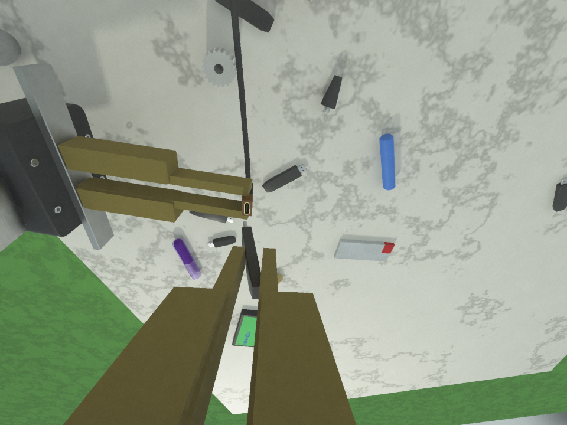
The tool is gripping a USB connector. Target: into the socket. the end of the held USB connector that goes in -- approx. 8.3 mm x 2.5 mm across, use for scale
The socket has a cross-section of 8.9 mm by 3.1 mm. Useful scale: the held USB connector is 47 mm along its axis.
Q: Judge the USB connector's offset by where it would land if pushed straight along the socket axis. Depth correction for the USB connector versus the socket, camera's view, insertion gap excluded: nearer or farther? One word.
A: nearer
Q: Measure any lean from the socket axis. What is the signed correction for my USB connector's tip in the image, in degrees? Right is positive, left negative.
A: 9°
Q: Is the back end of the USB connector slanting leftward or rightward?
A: It slants rightward.
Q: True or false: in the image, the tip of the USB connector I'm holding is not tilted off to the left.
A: False
